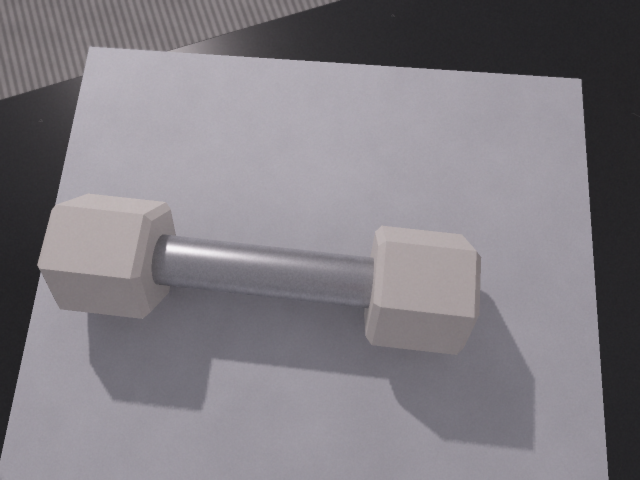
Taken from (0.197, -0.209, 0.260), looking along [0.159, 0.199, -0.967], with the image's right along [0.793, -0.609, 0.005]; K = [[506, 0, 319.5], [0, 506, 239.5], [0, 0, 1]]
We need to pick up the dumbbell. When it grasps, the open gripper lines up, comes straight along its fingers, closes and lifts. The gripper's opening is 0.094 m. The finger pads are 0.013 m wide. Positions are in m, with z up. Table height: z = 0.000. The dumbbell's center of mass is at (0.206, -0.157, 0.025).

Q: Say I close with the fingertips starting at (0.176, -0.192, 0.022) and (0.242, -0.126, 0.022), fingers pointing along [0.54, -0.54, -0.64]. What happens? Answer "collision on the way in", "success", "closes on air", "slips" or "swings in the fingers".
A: success
